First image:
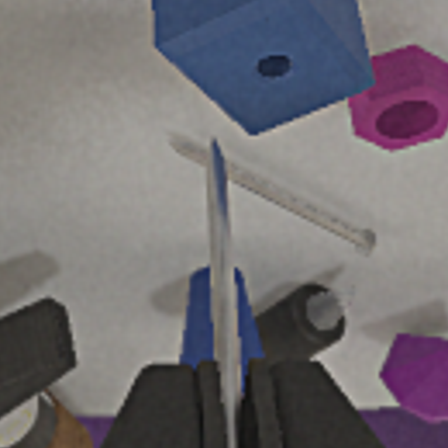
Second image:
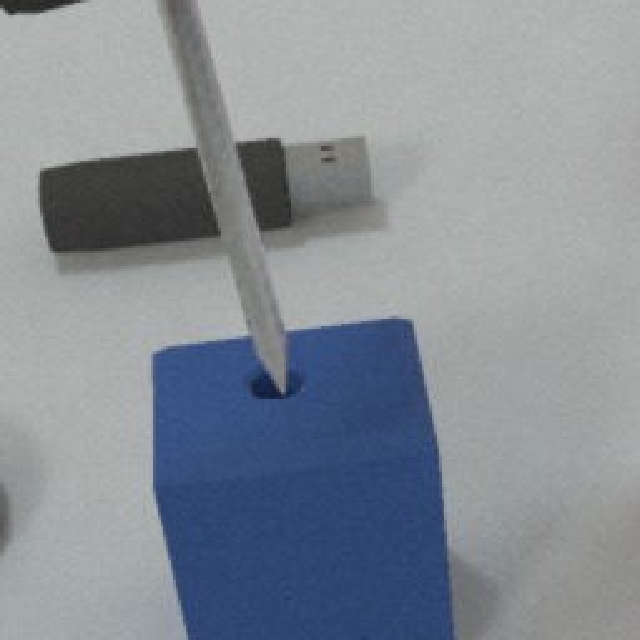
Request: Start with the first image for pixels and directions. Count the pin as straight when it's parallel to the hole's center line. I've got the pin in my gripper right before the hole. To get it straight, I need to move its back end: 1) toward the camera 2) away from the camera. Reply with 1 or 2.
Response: 2
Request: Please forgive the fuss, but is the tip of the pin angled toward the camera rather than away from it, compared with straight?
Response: No
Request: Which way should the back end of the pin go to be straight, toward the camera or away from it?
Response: Away from the camera, by 6.2°.
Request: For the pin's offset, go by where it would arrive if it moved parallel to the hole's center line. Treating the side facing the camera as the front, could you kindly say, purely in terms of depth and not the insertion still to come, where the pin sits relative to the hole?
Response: Behind it
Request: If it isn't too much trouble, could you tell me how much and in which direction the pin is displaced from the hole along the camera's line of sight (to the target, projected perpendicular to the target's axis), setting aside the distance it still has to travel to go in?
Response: 5.8 mm away from the camera
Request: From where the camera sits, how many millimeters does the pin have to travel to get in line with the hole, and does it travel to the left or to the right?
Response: 9.7 mm, to the right
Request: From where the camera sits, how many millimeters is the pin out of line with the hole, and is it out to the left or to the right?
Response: 9.7 mm, to the left
